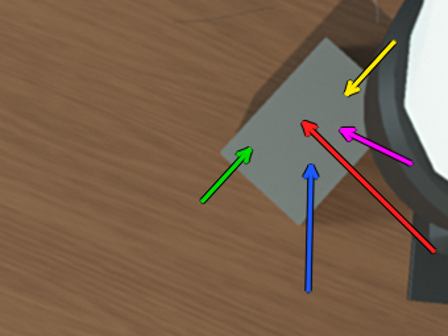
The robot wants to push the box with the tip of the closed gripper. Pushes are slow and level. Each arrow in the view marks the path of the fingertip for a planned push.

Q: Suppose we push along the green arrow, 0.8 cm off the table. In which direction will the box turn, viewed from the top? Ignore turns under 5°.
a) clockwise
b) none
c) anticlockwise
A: a
